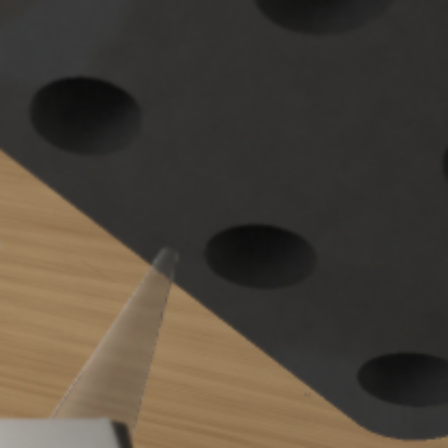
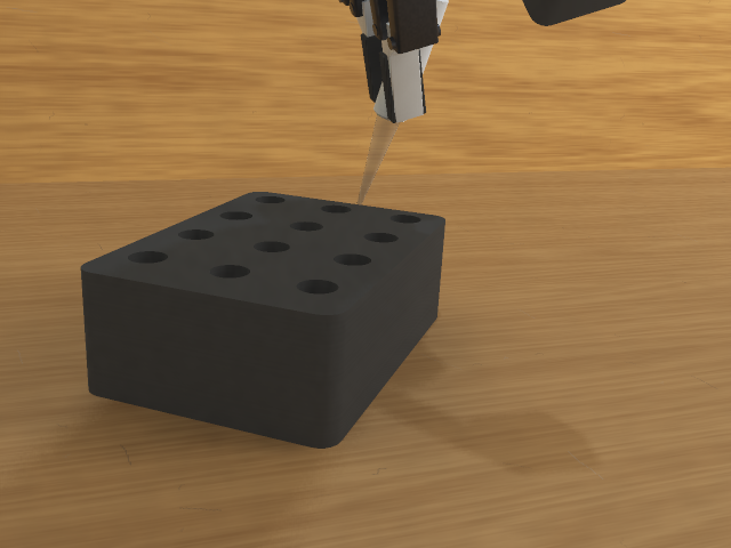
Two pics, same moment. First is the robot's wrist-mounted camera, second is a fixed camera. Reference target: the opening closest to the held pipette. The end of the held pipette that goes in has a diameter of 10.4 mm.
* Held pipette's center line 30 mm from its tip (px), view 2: [380, 142]
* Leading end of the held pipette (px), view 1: [169, 254]
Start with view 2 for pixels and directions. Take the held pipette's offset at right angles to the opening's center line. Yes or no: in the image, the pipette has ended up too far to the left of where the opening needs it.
No
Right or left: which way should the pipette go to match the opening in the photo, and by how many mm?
Left, 10 mm
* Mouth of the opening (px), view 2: [335, 209]
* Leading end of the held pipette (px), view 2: [359, 203]
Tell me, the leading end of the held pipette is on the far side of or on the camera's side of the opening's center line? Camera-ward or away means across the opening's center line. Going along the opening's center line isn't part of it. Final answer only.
Far side
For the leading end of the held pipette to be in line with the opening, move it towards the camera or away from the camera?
Towards
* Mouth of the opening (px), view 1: [259, 257]
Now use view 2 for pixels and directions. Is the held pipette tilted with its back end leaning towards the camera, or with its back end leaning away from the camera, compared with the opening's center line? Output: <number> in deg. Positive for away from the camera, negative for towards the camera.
-10
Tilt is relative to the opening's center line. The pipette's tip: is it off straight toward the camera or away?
Away, by 10°.
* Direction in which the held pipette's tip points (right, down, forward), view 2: [-0.30, 0.83, 0.47]
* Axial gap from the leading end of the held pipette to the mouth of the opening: 2 mm
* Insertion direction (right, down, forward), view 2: [-0.05, 0.94, 0.32]
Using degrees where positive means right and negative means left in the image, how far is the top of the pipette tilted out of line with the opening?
15°
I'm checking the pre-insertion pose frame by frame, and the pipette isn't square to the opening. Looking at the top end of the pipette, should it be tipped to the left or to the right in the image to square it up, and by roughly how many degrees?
To the left, about 15°
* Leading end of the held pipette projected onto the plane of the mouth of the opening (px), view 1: [171, 242]
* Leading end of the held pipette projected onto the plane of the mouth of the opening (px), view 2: [359, 207]
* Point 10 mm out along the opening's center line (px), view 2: [336, 186]
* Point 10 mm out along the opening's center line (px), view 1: [254, 321]
